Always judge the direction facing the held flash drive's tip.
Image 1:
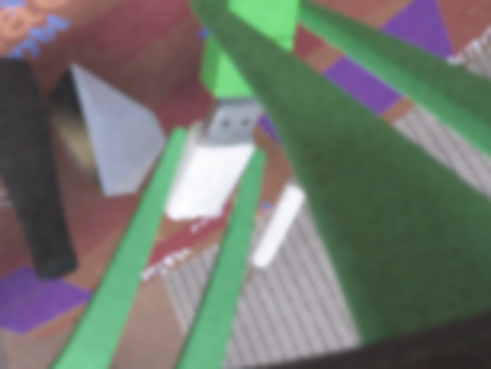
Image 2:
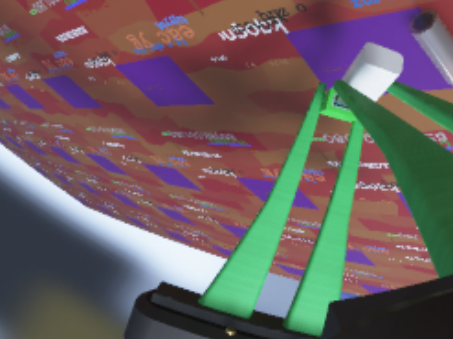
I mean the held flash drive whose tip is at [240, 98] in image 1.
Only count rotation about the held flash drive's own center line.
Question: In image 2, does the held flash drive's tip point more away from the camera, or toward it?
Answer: Away
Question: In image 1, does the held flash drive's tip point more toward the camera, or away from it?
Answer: Toward
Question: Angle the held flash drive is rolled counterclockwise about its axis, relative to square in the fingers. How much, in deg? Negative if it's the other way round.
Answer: 24
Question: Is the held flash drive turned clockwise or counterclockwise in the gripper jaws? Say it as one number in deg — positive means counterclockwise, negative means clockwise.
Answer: 24
